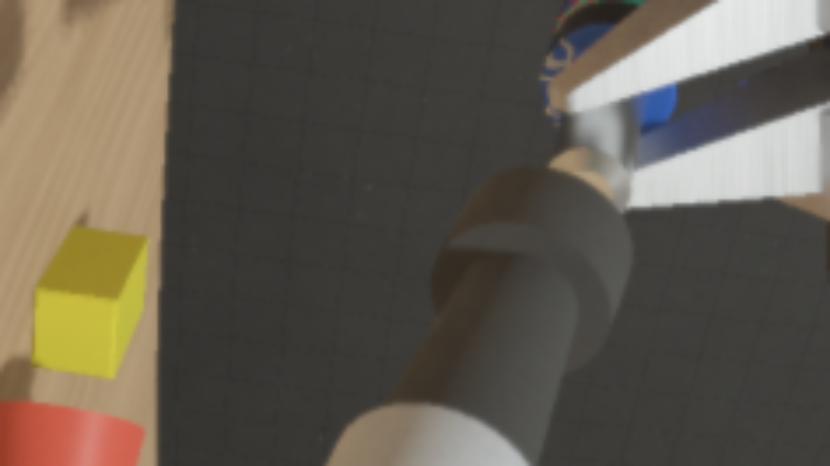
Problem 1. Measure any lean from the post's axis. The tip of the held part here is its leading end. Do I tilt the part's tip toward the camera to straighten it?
No.
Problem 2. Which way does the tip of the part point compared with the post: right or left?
Right
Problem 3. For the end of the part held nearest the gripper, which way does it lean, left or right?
left
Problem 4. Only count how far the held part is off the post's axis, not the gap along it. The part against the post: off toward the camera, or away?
toward the camera
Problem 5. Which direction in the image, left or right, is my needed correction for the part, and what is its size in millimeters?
Right, 3.0 mm
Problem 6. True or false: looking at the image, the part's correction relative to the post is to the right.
True
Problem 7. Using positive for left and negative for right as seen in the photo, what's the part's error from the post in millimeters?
+3.0 mm
